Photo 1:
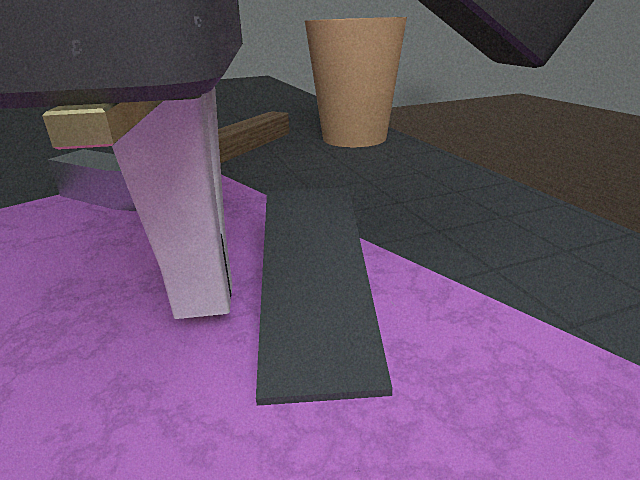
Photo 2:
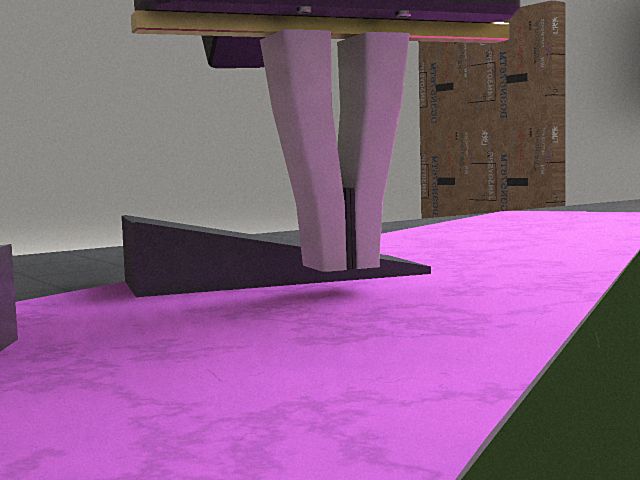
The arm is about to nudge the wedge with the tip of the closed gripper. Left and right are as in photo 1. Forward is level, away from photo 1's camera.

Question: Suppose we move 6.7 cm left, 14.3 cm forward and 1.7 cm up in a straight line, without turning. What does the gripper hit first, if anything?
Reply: The hammer
